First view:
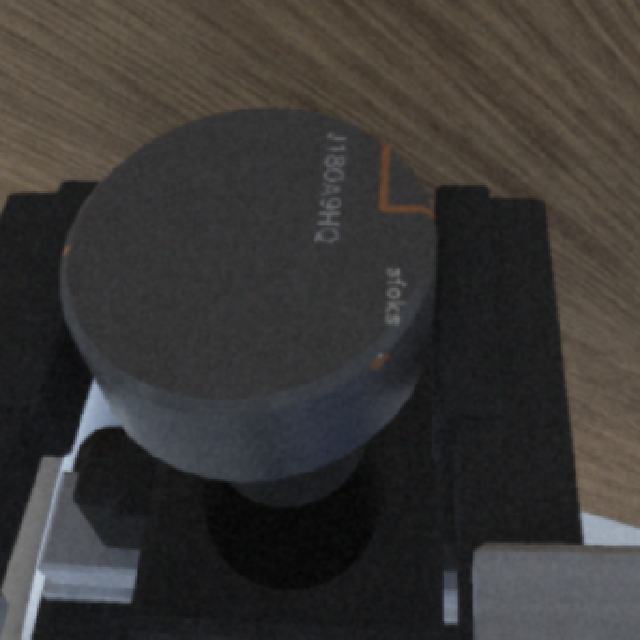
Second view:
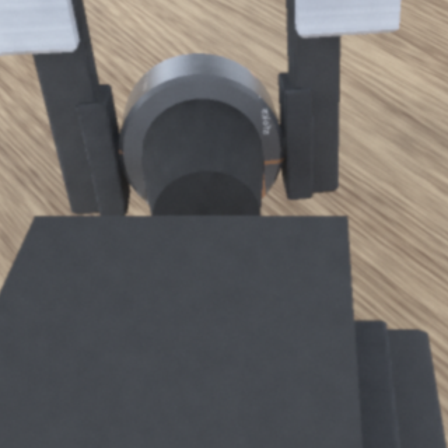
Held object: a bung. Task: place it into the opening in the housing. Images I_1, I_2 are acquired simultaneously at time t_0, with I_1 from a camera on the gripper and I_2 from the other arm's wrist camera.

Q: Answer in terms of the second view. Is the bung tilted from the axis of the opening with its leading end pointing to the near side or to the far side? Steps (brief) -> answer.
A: Leading end at (207, 218)
30 mm back along its center line: (203, 149)
If it were straight, that would be at (222, 131)
The difference has a component of 20.0 px to the far side
At about 3.57 px/mm, that's 20.0 / 3.57 = 5.6 mm
Its tail end leans asin(5.6 / 30) = 11° that way, so its leading end points to the near side
So: near side

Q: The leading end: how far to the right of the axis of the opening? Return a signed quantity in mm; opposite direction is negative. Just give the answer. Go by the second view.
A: -1.1

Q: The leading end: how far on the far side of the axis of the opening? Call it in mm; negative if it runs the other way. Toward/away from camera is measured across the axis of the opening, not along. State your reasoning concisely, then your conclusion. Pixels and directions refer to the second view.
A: The second view: leading end at (207, 218), opening at (200, 297)
The first view: leading end at (291, 427), opening at (294, 489)
Let g be the gap along the axis, d the offset away from the second view's camera, and s the offset to the right in the second view
s ≈ -1.1 mm
In the second view it looks 15.2 mm out along the axis: 0.75 g - 0.66 d = 15.2
In the first view it looks 7.4 mm out along the axis: 0.21 g + 0.92 d + 0.33 s = 7.4
Solving: g = 23.1 mm, d = 3.2 mm
So: 3.2

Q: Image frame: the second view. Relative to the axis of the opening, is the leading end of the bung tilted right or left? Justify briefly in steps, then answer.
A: Leading end at (207, 218)
30 mm back along its center line: (203, 149)
If it were straight, that would be at (222, 131)
The difference has a component of 16.0 px left
At about 4.42 px/mm, that's 16.0 / 4.42 = 3.6 mm
Its tail end leans asin(3.6 / 30) = 7° that way, so its leading end points right
So: right
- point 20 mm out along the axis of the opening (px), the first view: (301, 455)
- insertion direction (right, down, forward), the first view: [-0.14, 0.58, 0.80]
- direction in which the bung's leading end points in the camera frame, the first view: [0.01, 0.71, 0.70]
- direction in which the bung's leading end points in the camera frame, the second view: [0.16, 0.55, -0.82]
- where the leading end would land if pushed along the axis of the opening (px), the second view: (191, 308)
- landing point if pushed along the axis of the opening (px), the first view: (285, 469)
